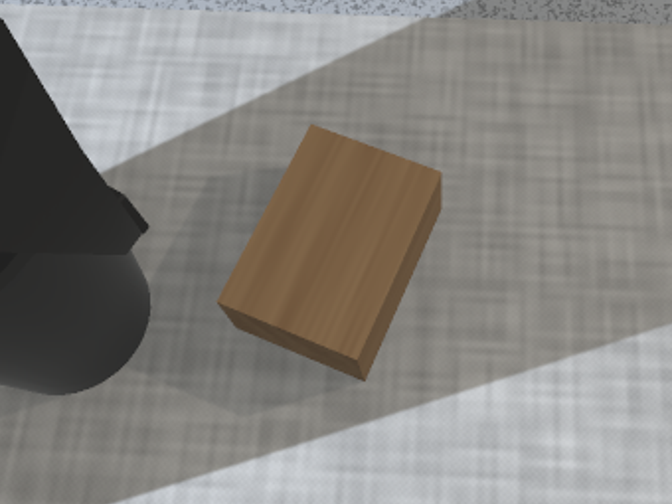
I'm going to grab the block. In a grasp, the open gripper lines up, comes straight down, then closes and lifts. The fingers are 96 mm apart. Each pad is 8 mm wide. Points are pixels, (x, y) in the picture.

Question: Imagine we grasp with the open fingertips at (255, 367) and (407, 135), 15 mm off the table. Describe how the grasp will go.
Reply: It's held firmly, and lifts cleanly.
